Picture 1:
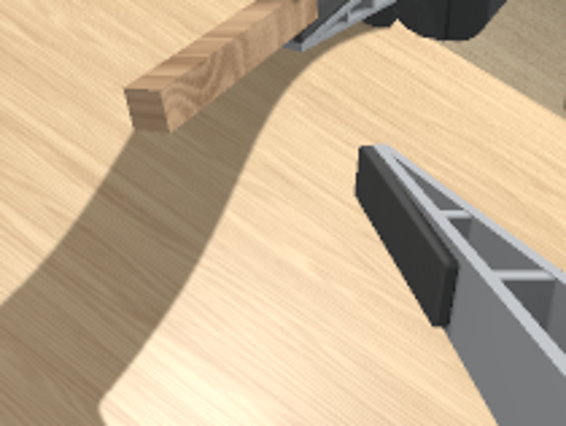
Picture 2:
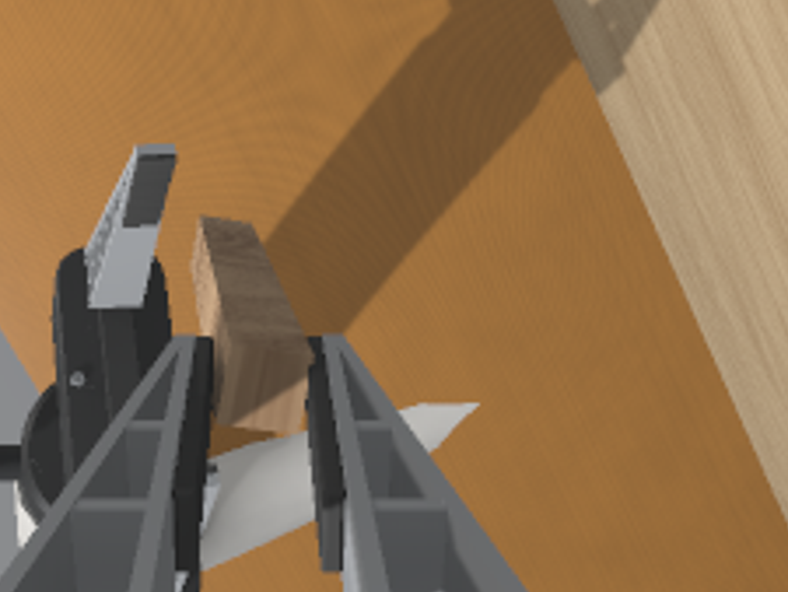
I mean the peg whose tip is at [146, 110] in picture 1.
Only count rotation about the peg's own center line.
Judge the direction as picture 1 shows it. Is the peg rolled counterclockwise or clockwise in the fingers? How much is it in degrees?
10° counterclockwise
